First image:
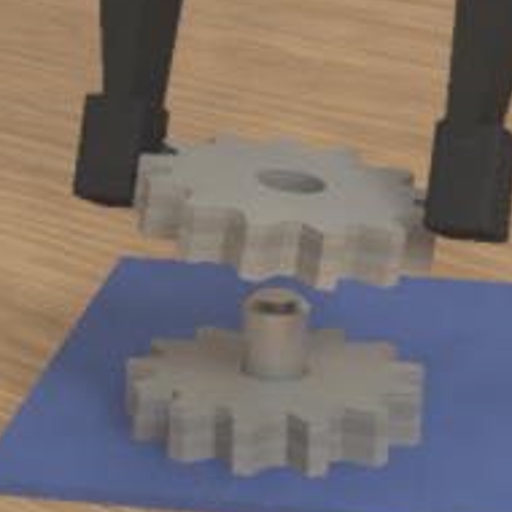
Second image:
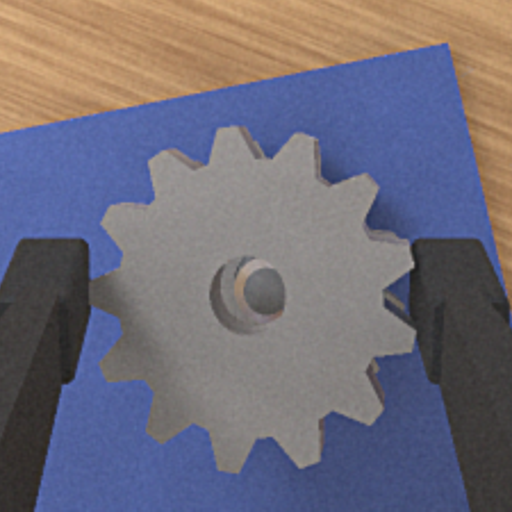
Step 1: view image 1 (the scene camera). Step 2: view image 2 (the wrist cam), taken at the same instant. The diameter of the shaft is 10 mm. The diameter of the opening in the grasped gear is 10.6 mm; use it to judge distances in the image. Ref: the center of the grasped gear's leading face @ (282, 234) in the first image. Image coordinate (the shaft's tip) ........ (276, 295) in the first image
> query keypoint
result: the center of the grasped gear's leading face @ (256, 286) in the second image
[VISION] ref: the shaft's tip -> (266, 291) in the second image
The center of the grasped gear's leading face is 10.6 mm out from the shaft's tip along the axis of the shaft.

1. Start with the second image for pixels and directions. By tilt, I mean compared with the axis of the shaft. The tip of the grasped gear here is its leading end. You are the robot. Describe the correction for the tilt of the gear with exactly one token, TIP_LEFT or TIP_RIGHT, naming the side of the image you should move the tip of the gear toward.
TIP_LEFT

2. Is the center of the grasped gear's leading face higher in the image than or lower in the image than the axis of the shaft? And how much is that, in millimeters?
higher, 2.1 mm
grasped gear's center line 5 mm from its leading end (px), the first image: (287, 203)
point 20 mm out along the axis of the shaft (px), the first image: (280, 169)
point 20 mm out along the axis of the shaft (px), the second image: (265, 312)
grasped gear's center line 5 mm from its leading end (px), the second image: (251, 291)
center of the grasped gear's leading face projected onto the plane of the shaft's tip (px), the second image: (257, 277)
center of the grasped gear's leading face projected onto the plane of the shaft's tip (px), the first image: (280, 300)
